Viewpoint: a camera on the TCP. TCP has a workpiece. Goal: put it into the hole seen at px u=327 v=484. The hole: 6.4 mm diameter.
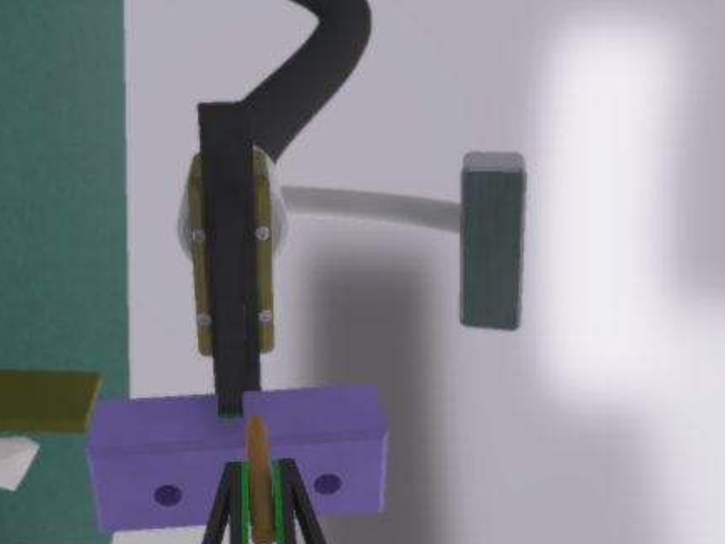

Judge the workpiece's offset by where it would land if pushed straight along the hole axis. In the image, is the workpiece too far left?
Yes
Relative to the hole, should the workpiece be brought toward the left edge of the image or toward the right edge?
It should be brought toward the right edge.
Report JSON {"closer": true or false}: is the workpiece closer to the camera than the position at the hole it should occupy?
{"closer": true}
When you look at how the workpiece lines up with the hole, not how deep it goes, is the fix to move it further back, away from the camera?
Yes
